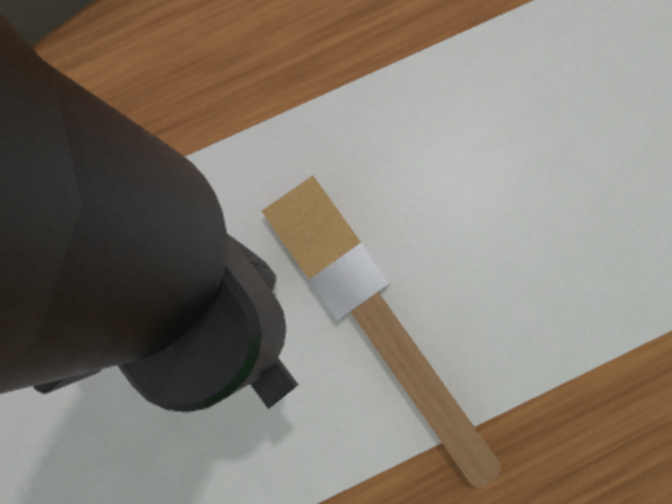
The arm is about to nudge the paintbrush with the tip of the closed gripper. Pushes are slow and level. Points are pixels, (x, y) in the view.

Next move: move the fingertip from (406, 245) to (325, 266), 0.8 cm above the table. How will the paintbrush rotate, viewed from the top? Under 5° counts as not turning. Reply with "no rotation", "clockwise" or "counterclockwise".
counterclockwise
